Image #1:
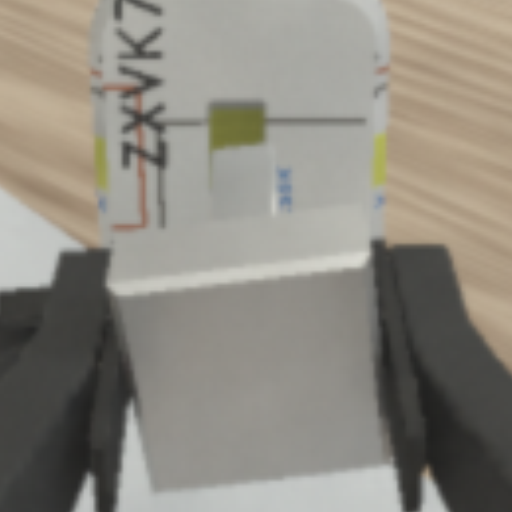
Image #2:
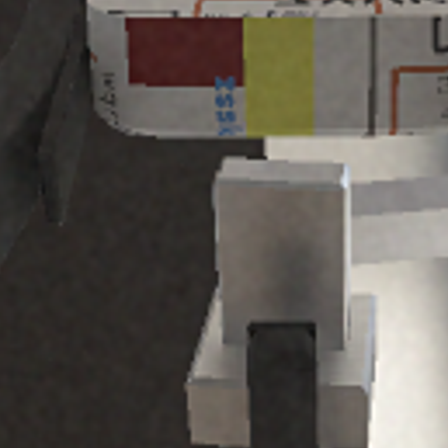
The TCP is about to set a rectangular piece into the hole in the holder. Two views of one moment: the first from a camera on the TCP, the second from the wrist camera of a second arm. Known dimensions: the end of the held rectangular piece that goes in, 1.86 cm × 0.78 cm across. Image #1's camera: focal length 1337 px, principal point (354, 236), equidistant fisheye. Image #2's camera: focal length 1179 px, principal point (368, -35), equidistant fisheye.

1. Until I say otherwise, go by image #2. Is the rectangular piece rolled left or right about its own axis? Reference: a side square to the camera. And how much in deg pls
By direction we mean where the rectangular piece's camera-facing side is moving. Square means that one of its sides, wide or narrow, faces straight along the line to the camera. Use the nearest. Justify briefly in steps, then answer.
Across its tip, its midline runs from (221, 167) to (343, 172)
Square to the camera, that would run from (220, 171) to (343, 169)
So it's rolled about 8° left
=> 8 deg left
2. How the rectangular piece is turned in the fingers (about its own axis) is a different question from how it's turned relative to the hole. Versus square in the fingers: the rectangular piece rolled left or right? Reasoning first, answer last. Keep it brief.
Across its tip, its midline runs from (221, 167) to (343, 172)
Square in the fingers, that would run from (220, 171) to (343, 169)
So it's rolled about 7° left
=> Left
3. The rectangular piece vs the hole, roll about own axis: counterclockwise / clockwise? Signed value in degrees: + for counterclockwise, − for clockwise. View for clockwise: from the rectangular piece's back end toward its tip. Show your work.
Across its tip, its midline runs from (221, 167) to (343, 172)
Matched to the hole, that would run from (220, 171) to (343, 169)
So it's rolled about 7° counterclockwise
=> 7
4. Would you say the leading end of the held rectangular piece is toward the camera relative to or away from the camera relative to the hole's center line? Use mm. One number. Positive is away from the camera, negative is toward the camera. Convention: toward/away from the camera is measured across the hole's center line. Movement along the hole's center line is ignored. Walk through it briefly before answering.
Image #2: tip at (282, 170), hole at (281, 79)
Image #1: tip at (250, 210), hole at (237, 164)
Let g be the gap along the axis, d the offset away from image #2's camera, and s the offset to the right in image #2
s ≈ 0.0 mm
In image #2 it looks 12.8 mm out along the axis: 0.92 g - 0.39 d = 12.8
In image #1 it looks 1.8 mm across the axis (right is positive): 1.0 d - 0.02 s = 1.8
Solving: g = 14.7 mm, d = 1.8 mm
=> 1.8
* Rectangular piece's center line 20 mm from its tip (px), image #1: (252, 285)
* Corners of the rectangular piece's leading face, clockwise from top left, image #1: (217, 152), (267, 146), (283, 266), (235, 272)
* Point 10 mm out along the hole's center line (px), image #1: (237, 195)
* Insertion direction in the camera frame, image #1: [-0.07, -0.45, 0.89]
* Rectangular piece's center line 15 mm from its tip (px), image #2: (284, 261)
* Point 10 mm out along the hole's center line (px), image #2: (282, 146)
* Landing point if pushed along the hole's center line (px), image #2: (280, 74)
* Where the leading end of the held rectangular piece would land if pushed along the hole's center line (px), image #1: (250, 164)
